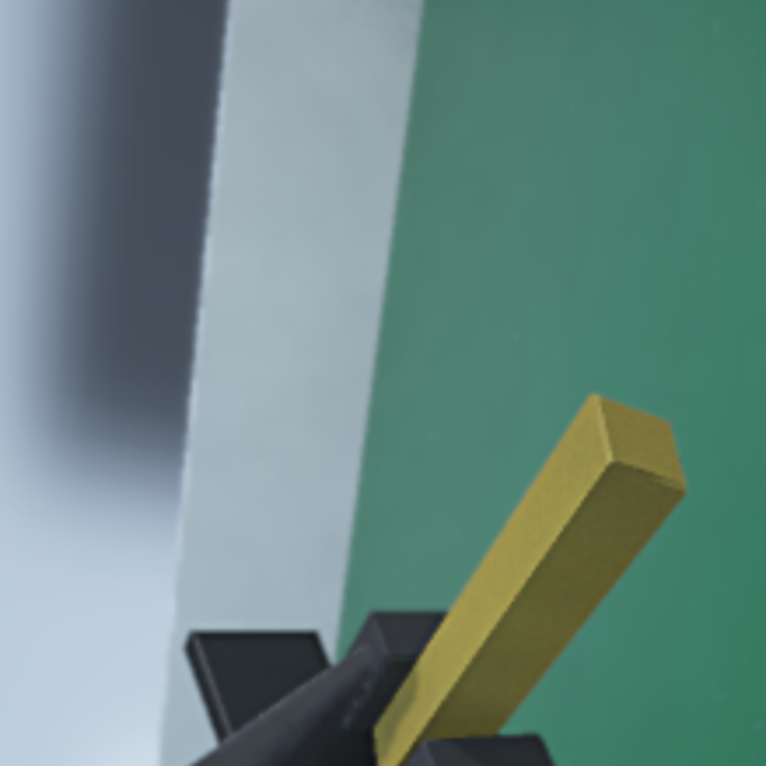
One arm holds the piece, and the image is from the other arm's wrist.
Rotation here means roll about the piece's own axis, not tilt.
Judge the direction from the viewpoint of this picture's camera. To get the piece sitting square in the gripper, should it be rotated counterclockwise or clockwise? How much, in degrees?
Counterclockwise, 14.7 degrees
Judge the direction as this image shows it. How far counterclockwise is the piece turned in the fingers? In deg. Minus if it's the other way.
-14.7
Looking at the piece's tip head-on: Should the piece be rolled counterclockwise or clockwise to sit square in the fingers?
Counterclockwise
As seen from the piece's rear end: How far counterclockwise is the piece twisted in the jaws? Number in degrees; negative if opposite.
+14.7
